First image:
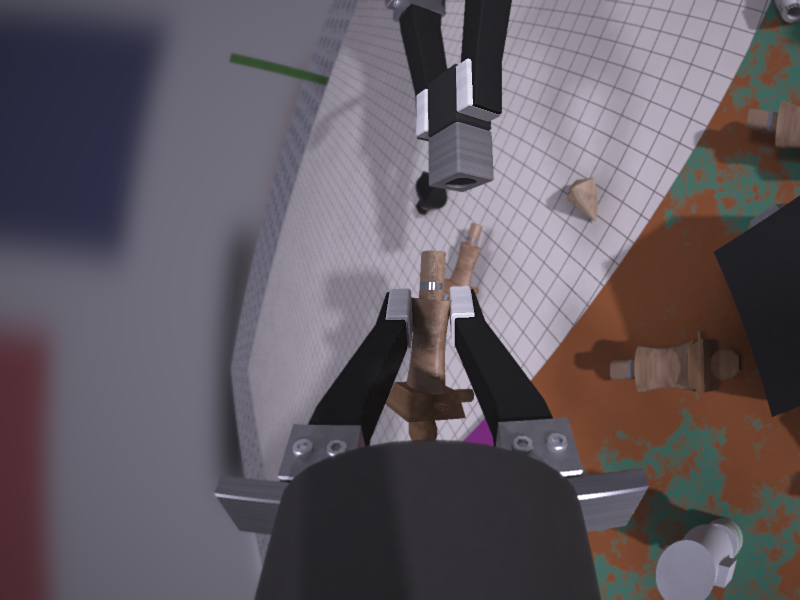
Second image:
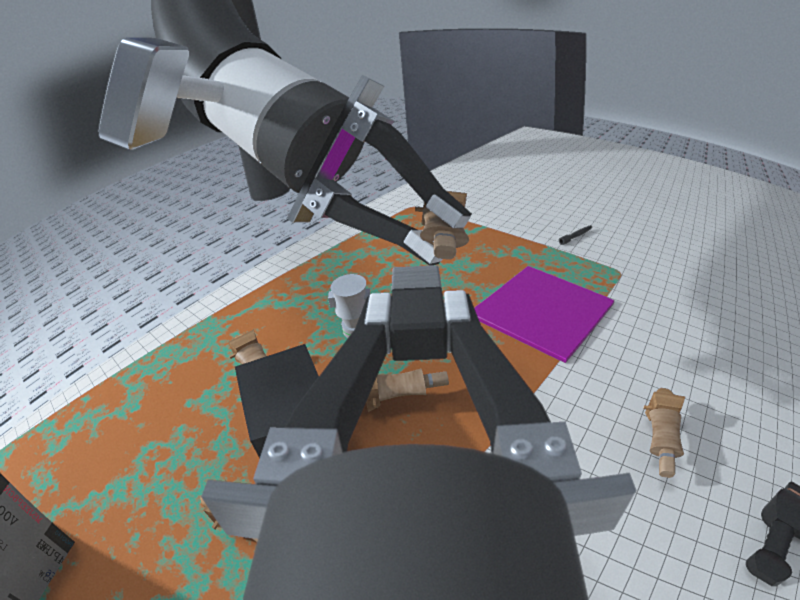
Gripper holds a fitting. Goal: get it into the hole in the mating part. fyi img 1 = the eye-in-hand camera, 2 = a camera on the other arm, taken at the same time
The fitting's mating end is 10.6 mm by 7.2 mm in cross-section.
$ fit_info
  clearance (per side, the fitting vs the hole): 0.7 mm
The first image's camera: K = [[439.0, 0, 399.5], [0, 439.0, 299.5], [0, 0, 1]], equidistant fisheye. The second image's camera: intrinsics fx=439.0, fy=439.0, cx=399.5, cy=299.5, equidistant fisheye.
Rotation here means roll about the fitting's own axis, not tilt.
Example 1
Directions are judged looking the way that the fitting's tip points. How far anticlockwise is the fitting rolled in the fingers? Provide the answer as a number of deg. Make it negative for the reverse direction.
-26
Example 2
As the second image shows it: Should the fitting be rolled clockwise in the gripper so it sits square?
Yes
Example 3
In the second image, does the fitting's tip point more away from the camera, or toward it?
Toward
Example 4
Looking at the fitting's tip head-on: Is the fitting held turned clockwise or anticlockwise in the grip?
Anticlockwise
